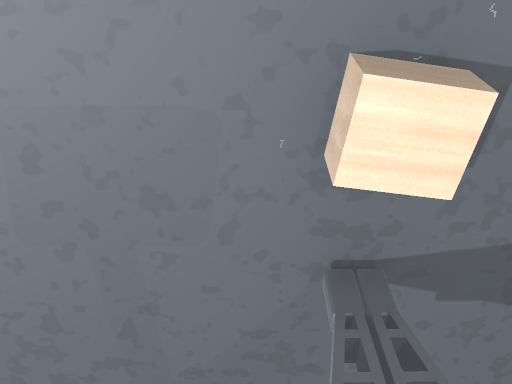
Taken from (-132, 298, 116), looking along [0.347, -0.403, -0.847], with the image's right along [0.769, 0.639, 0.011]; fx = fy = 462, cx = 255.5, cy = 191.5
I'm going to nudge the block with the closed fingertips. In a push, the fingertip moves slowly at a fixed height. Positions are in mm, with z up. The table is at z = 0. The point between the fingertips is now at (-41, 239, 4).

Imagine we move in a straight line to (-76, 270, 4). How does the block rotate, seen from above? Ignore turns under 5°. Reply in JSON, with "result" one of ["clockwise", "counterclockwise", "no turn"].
{"result": "clockwise"}

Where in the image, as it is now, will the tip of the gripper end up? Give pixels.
(345, 148)

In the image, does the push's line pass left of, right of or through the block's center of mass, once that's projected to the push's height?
Left of it
